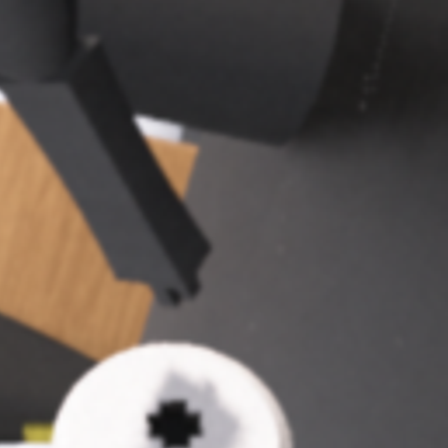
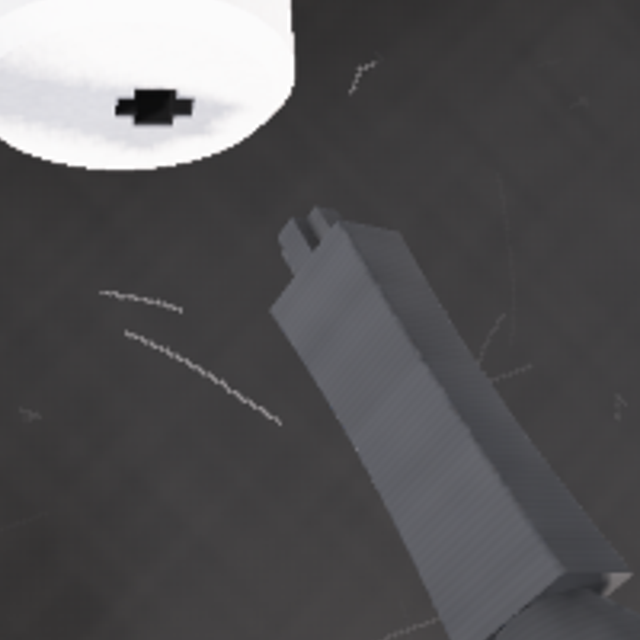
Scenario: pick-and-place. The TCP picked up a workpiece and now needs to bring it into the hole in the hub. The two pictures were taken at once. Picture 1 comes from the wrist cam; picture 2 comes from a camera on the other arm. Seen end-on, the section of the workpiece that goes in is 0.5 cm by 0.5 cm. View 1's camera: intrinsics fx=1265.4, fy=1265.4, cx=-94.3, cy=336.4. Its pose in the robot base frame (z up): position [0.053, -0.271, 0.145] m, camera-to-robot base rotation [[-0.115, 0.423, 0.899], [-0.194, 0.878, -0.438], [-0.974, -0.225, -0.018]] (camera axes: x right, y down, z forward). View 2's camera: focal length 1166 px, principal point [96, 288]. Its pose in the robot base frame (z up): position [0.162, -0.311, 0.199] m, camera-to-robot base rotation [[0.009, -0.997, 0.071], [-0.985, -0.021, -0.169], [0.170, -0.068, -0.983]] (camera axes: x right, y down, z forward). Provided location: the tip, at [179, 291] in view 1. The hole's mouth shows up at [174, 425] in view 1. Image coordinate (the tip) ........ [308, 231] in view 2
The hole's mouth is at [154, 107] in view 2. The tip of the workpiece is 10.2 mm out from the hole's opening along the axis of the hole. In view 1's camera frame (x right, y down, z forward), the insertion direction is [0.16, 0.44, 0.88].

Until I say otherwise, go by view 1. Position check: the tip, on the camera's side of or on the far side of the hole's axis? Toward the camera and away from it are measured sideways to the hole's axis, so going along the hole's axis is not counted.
Far side
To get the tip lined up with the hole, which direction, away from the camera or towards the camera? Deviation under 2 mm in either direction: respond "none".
Towards
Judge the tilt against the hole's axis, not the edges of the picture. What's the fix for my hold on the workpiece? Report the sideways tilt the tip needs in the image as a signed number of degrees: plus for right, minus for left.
-24.0°
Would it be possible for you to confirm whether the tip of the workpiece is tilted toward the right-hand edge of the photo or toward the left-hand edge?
It is tilted toward the right-hand edge.
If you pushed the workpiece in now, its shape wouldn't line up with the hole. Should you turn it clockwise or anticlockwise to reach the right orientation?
Turn it anticlockwise.
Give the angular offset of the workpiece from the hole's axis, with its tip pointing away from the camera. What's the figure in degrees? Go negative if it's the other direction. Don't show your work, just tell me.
-15.0
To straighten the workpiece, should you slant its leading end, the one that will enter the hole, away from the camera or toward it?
away
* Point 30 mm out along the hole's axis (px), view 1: [182, 303]
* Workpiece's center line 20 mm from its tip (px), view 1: [104, 163]
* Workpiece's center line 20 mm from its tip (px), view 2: [431, 433]
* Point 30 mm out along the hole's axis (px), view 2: [163, 484]
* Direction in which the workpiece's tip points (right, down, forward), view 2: [-0.29, -0.70, 0.65]
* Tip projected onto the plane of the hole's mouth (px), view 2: [300, 113]
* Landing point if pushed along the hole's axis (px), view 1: [177, 332]
